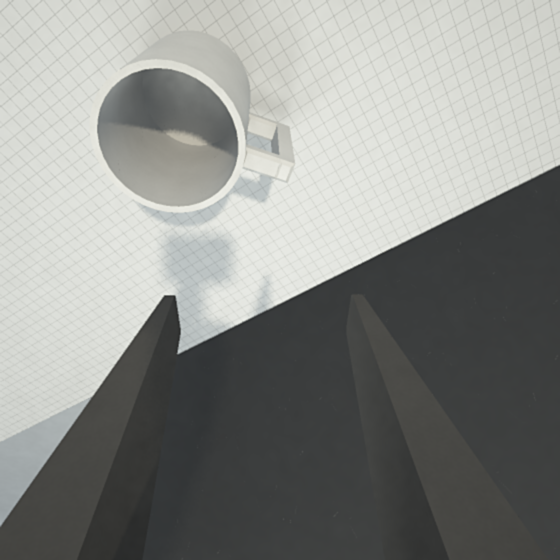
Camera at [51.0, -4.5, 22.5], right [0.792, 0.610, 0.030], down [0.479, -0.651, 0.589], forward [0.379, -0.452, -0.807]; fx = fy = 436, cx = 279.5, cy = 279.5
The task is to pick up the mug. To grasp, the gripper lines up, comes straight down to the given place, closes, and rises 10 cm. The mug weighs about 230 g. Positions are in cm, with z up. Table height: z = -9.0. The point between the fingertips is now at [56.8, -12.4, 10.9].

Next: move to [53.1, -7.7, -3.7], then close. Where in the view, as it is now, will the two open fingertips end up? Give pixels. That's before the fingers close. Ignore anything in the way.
[204, 48] and [314, 50]

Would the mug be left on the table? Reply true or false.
true
